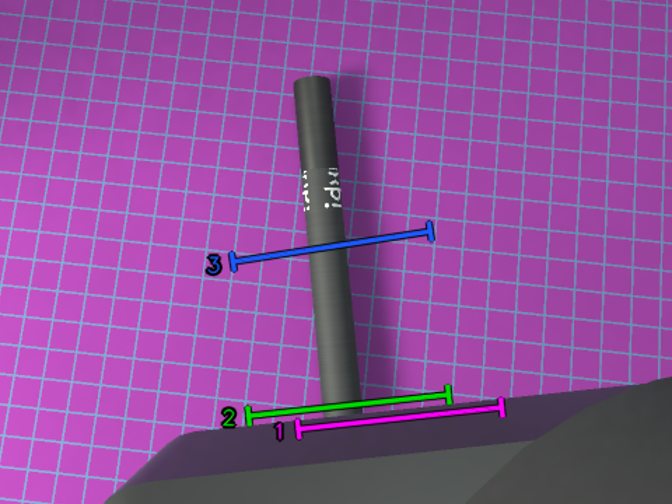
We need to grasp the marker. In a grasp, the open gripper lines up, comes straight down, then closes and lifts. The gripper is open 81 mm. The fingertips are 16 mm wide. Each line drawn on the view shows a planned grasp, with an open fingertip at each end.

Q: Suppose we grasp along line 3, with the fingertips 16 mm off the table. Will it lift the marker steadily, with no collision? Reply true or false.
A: false
